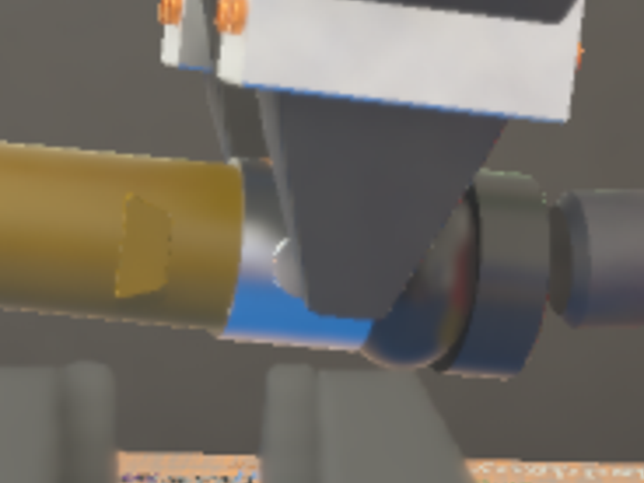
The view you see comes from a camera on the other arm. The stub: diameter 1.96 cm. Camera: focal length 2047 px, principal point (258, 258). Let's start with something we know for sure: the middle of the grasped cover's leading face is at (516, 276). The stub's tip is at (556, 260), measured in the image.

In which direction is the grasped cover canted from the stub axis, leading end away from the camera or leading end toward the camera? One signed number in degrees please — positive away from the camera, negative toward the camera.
4
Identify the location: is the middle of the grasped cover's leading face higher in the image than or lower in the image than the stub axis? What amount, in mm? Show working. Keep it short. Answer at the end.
Leading end at (516, 276), stub at (556, 260)
Gap along the axis ≈ 4.9 mm
Pushed straight on, it lands at (549, 275)
Its miss has a component of 15.6 px down in the image
Scale that way ≈ 7.0 px/mm
Offset = 15.6 / 7.0 = 2.2 mm
=> Lower, 2.2 mm
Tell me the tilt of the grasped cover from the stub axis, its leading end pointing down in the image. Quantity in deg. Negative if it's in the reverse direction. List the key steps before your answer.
Leading end at (516, 276)
50 mm back along its center line: (173, 242)
If it were straight, that would be at (168, 288)
The difference has a component of 45.3 px up in the image
At about 7.17 px/mm, that's 45.3 / 7.17 = 6.3 mm
Its tail end leans asin(6.3 / 50) = 7° that way, so its leading end points down in the image
=> 7
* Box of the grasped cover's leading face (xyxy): [483, 175, 552, 379]
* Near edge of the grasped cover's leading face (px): (550, 277)
